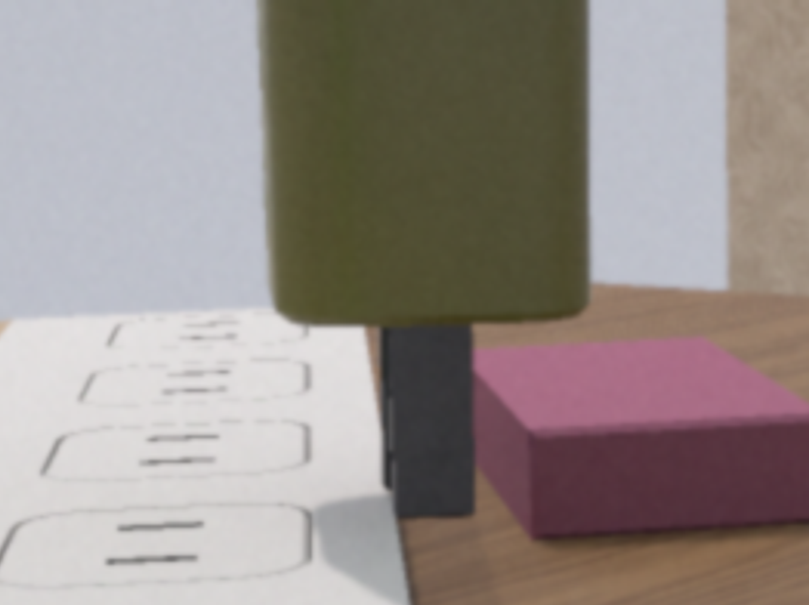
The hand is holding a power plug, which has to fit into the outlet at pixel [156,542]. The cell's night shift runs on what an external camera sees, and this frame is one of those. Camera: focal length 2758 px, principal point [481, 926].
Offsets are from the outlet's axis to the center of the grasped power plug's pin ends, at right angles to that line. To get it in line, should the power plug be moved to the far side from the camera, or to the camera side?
To the camera side, 9.0 mm.

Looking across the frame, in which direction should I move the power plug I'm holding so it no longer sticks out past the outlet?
To the left.

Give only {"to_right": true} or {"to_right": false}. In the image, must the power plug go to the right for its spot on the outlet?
{"to_right": false}

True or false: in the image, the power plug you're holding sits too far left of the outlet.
False
